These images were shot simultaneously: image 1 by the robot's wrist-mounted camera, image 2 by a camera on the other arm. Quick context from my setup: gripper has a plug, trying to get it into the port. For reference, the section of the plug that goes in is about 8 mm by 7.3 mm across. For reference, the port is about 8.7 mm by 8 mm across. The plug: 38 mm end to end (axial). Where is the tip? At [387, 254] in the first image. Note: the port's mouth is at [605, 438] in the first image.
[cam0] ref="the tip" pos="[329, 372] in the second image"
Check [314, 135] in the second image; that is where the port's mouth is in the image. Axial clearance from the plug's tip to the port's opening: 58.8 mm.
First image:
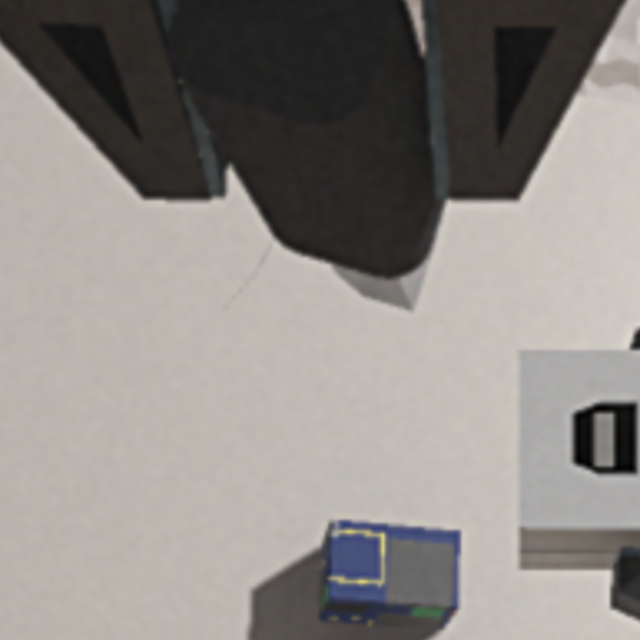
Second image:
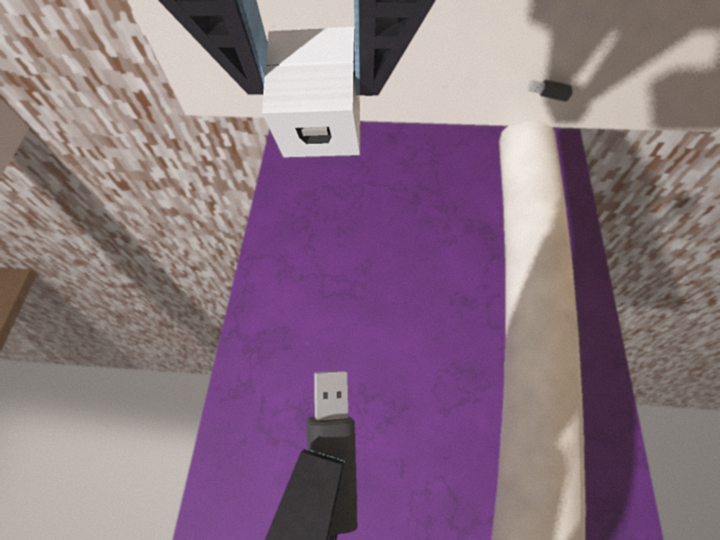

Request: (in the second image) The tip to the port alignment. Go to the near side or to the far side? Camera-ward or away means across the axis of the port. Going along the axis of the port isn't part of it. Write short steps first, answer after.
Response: The second image: tip at [329, 372], port at [314, 135]
The first image: tip at [387, 254], port at [605, 438]
Let g be the gap along the axis, d the offset away from the second image's camera, and s the offset to the right in the second image
s ≈ 5.8 mm
In the second image it looks 60.7 mm out along the axis: 0.86 g + 0.52 d - 0.01 s = 60.7
In the first image it looks -20.2 mm across the axis (right is positive): -1.0 d - 0.01 s = -20.2
Solving: g = 58.5 mm, d = 20.1 mm
Final answer: Near side
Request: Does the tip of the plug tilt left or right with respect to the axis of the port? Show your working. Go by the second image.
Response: Tip at [329, 372]
30 mm back along its center line: [331, 491]
If it were straight, that would be at [326, 494]
The difference has a component of 5.6 px right
At about 3.93 px/mm, that's 5.6 / 3.93 = 1.4 mm
Its tail end leans asin(1.4 / 30) = 3° that way, so its tip points left
Final answer: Left
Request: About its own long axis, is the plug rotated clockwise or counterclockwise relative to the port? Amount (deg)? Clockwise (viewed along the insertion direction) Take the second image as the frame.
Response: Clockwise, 18°
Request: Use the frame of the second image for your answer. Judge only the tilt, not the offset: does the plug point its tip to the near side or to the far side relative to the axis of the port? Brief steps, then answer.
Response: If it were straight, the plug would be seen about 89° from end-on
It's seen about 93° from end-on
Its tail end leans 93 - 89 = 4° to the far side, so its tip points to the near side
Final answer: Near side
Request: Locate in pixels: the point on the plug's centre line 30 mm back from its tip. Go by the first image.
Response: [310, 78]
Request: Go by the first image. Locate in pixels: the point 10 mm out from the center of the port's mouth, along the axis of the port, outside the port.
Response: [609, 412]
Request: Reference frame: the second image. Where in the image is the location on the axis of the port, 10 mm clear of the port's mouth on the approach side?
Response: [313, 171]
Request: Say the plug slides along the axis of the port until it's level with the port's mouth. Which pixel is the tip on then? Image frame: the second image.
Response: [334, 172]
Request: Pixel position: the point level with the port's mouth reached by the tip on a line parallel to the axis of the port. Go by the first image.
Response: [430, 457]
